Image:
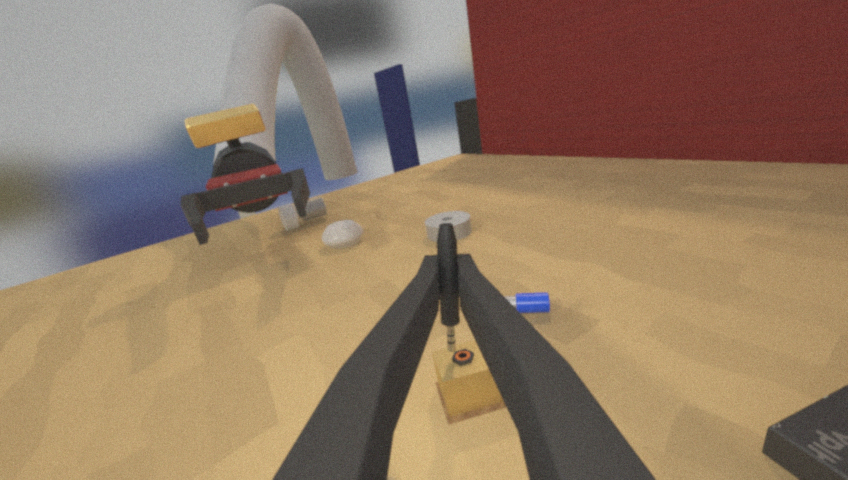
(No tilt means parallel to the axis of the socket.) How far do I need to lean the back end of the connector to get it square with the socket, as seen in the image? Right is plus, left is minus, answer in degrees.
-7°
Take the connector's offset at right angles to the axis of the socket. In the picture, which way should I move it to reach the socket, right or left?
right
